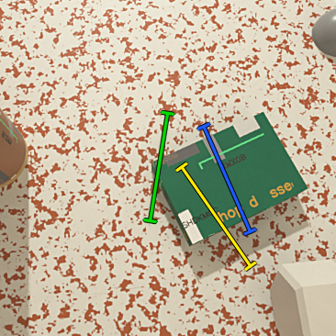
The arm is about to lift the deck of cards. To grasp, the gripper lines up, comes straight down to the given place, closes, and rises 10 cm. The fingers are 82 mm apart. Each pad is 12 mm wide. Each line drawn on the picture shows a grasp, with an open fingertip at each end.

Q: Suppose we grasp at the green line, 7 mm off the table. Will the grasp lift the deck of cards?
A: No.
